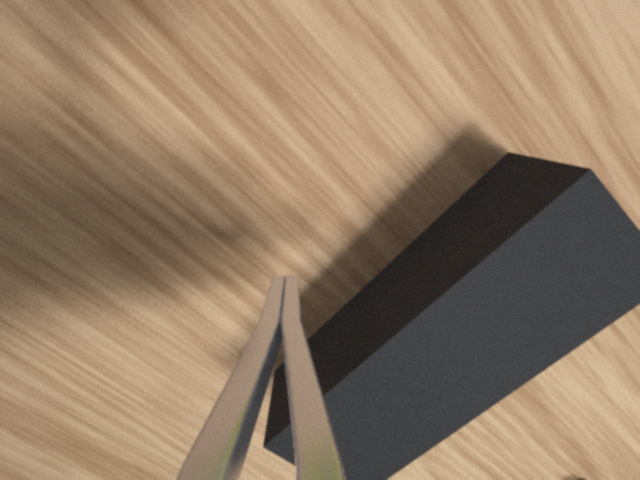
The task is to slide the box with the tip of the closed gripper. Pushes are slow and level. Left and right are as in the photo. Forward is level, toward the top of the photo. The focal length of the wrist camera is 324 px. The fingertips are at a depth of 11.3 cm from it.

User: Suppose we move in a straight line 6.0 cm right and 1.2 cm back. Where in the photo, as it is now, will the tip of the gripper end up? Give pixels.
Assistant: (452, 315)

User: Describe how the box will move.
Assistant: It slides, and turns clockwise by about 20° (seen from above).
